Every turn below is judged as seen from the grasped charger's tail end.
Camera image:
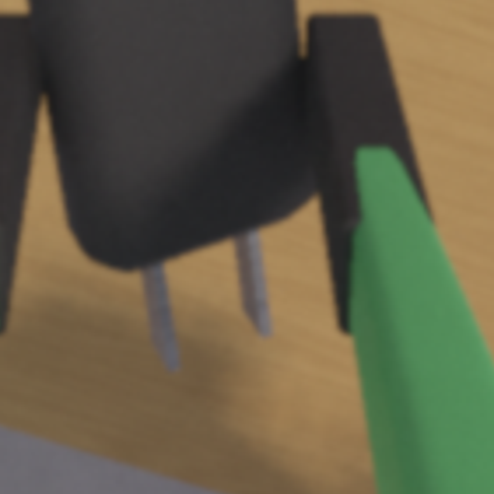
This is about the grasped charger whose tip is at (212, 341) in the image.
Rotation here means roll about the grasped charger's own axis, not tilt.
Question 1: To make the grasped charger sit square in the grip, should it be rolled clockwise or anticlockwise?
clockwise

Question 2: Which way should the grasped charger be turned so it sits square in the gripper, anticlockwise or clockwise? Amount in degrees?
clockwise, 21°
